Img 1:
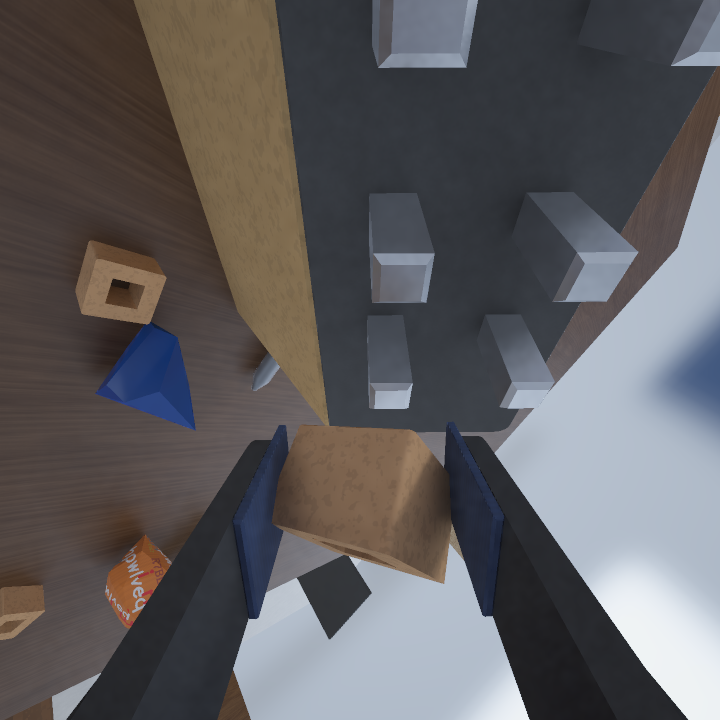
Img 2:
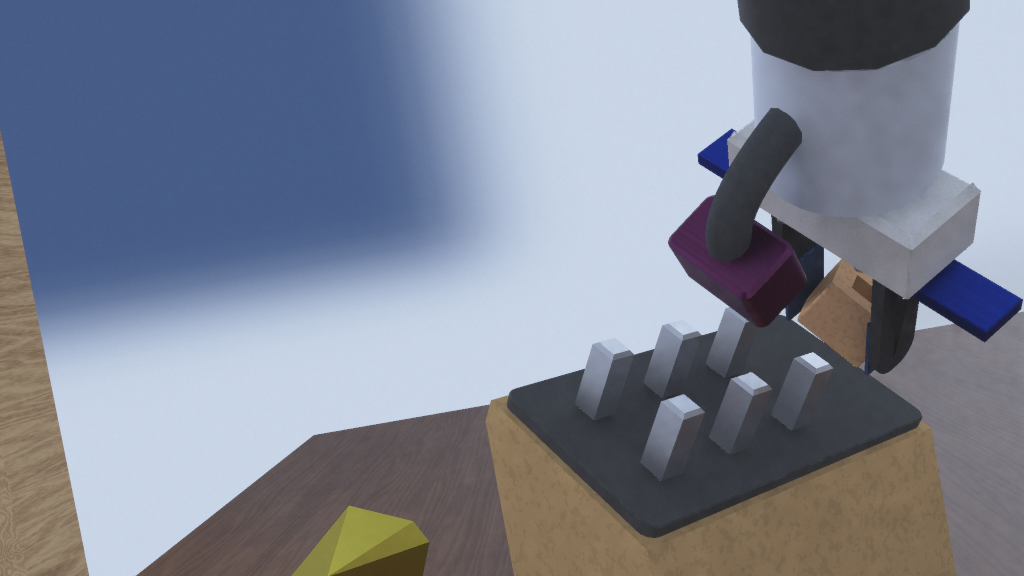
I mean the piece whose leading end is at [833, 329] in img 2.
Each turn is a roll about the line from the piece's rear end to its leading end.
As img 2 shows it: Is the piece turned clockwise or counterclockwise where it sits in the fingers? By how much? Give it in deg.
28° counterclockwise

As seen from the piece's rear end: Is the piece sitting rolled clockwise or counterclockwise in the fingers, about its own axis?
counterclockwise

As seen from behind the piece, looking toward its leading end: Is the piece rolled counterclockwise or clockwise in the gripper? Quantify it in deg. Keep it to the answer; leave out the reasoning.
28° counterclockwise

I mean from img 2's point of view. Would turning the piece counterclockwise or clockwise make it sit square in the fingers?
clockwise
